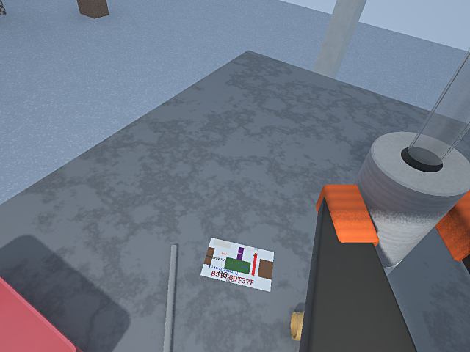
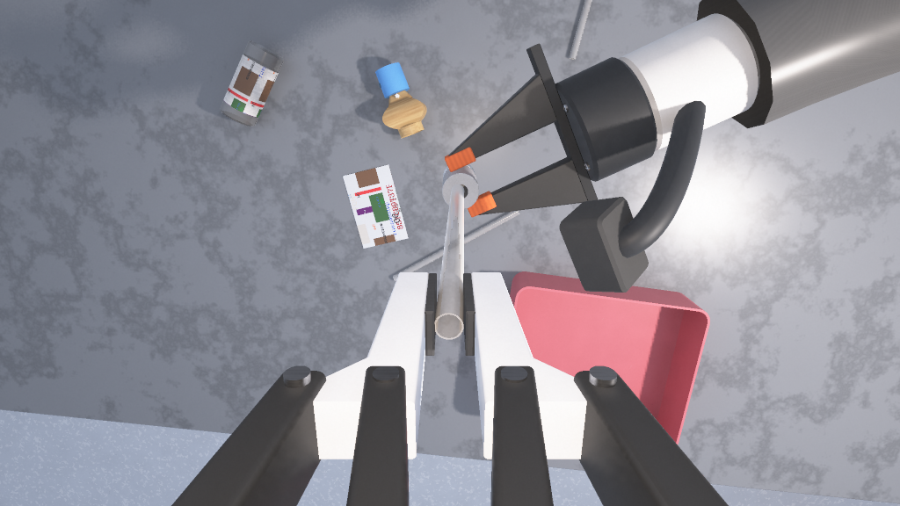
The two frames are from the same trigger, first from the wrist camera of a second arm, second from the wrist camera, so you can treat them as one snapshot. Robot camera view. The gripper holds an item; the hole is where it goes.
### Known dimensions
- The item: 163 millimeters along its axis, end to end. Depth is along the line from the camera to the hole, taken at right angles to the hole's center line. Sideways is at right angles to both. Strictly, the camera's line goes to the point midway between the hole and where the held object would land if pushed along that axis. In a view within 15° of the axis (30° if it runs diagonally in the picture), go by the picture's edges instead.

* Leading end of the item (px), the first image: (425, 154)
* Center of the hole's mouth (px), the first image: (421, 159)
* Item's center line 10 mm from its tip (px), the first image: (452, 114)
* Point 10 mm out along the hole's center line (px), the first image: (447, 120)
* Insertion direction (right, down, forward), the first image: [0.00, 0.68, 0.73]
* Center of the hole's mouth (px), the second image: (460, 191)
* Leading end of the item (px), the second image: (457, 190)
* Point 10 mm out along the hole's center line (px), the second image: (461, 195)
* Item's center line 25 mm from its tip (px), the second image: (457, 200)
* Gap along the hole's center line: 0.3 mm
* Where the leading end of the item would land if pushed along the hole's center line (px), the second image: (457, 190)
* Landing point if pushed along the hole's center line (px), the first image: (424, 155)
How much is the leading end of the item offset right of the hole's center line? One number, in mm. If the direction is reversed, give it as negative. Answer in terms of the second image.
-1.6
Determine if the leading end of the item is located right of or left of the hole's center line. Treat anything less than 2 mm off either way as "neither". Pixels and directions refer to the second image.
neither
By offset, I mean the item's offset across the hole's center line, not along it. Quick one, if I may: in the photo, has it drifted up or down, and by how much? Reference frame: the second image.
Up, 0.7 mm
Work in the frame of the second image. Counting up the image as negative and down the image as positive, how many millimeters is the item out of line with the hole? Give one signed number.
-0.7 mm
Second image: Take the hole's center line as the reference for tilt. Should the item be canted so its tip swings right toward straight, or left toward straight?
Left
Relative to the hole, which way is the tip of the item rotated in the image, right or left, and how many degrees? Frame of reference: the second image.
Right, 1.6 degrees
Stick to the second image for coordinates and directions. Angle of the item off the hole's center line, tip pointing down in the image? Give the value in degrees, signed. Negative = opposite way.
+0.6
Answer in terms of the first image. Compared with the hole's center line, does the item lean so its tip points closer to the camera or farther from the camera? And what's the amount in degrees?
1.7° closer
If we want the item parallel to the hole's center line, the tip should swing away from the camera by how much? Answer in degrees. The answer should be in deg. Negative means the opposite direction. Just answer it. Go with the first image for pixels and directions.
+1.7
